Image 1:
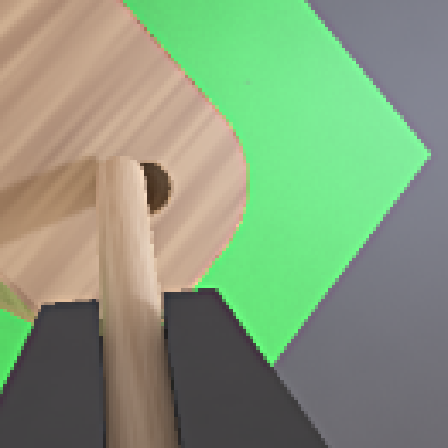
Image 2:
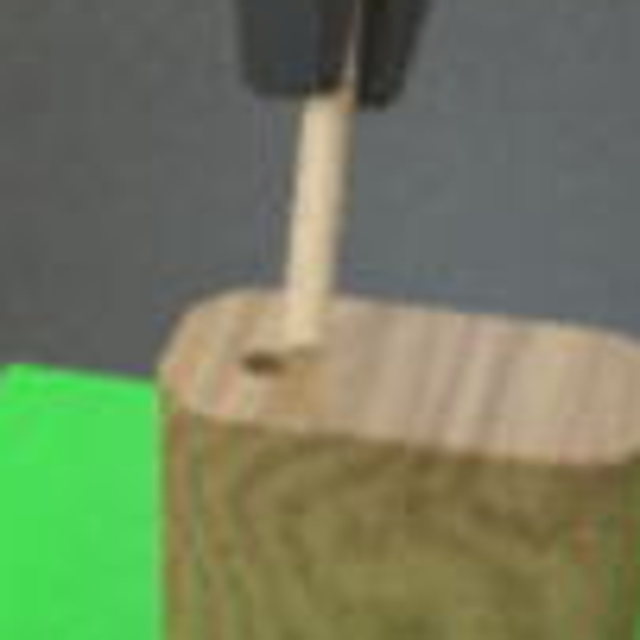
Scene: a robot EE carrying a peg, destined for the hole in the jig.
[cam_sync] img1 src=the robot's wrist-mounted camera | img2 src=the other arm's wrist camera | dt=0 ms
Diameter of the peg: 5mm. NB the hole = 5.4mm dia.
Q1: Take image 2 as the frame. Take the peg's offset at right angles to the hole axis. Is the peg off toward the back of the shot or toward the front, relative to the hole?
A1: Toward the back
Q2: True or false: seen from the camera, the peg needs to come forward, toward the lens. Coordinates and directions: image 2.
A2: True
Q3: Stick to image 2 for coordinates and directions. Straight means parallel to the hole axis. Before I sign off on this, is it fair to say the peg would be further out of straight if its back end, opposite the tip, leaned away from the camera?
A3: Yes
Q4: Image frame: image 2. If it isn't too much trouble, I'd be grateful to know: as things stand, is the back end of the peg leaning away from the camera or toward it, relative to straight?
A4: Away
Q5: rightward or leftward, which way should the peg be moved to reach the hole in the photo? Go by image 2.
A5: leftward
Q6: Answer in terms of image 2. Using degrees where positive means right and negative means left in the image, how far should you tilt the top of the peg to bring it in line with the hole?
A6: -5°
